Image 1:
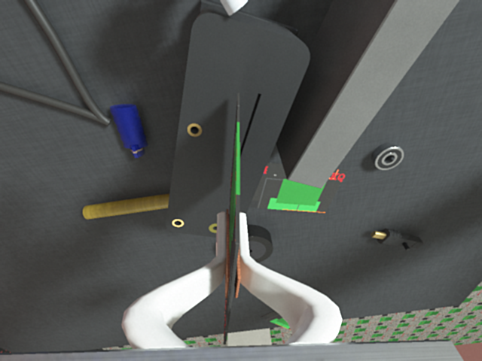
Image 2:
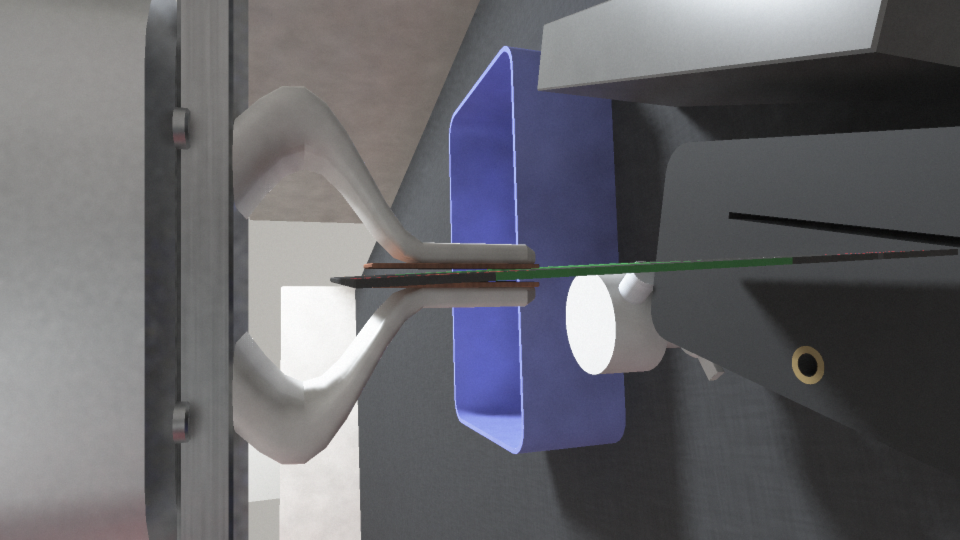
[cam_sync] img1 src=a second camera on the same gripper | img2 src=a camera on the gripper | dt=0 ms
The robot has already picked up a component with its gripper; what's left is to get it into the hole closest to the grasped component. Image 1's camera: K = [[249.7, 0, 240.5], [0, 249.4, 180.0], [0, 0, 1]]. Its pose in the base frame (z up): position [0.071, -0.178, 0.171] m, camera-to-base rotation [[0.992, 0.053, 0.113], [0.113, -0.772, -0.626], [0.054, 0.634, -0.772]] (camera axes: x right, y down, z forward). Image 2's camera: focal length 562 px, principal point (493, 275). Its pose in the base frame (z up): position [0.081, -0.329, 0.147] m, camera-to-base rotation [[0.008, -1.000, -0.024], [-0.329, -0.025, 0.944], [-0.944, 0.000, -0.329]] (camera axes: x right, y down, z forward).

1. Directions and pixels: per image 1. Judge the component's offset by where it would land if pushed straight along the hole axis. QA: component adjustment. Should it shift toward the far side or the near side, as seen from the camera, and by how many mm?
Far side, 2.3 mm

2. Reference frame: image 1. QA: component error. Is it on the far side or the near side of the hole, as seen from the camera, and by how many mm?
Near side, 2.3 mm

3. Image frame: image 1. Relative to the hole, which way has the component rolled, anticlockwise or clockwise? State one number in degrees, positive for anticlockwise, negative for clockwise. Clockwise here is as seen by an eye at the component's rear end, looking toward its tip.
10.5

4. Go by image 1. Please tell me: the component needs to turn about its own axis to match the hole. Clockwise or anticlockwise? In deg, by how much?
clockwise, 10.5°

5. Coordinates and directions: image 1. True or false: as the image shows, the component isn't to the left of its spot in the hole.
False

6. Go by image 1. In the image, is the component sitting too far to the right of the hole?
No

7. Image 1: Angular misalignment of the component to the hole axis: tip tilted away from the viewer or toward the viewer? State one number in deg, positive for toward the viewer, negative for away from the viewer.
-1.1

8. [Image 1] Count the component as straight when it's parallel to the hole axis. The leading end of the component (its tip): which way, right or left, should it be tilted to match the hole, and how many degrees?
Left, 2.7°

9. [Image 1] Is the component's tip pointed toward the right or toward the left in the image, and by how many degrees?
Toward the right, 2.7°
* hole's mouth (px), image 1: (244, 140)
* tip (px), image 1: (234, 143)
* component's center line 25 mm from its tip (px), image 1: (233, 170)
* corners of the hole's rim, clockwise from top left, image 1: (257, 94), (260, 95), (233, 177), (231, 177)
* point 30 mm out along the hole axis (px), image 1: (248, 174)
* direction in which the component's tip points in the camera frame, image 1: [0.00, -0.62, 0.78]
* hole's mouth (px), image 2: (830, 227)
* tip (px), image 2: (803, 257)
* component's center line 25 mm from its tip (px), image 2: (694, 263)
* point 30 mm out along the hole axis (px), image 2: (701, 222)
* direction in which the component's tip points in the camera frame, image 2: [0.95, -0.05, 0.32]
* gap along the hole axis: 5.2 mm
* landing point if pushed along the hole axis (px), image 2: (823, 257)
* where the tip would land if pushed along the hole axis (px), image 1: (234, 138)

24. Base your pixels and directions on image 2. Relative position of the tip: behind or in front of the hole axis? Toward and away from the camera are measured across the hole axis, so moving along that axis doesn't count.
behind

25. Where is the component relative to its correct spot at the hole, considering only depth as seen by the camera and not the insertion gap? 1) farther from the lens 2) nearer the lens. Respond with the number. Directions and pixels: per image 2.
1
